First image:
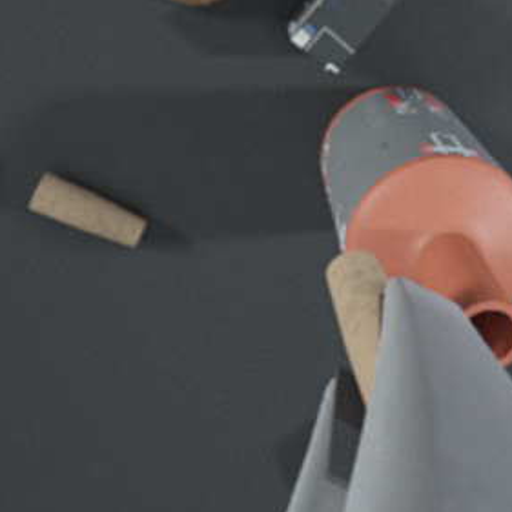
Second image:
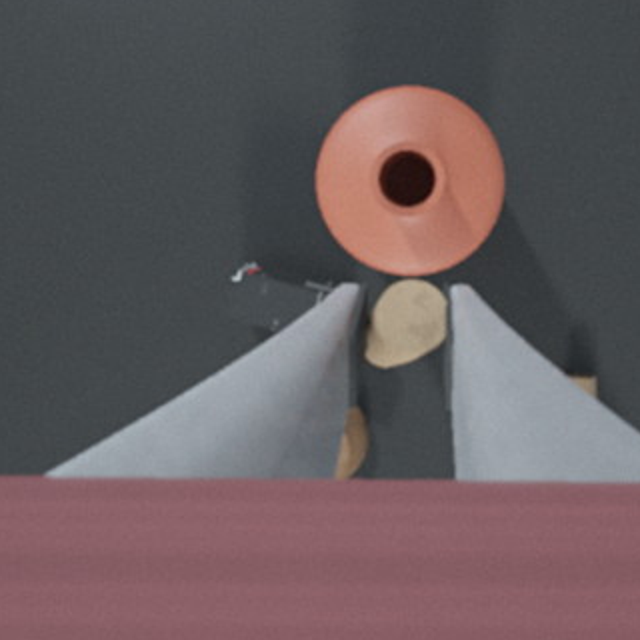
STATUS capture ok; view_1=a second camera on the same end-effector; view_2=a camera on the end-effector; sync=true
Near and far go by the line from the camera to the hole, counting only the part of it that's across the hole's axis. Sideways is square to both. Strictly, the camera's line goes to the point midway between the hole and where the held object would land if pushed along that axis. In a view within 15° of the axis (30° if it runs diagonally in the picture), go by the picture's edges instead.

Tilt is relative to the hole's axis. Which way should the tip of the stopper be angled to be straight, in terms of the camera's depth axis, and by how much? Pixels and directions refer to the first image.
Away from the camera, 20°

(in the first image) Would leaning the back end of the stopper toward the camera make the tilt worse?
No

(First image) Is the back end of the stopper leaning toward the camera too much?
No

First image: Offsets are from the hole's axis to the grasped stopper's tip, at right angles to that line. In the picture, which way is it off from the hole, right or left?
left

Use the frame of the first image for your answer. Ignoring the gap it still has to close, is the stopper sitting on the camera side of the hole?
Yes

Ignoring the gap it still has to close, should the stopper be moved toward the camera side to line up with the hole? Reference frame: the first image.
No

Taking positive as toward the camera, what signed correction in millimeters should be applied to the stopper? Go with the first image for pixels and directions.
-31.5 mm

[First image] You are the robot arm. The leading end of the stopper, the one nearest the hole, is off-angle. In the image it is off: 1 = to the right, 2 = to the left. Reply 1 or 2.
2

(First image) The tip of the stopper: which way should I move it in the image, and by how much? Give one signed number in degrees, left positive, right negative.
-3°
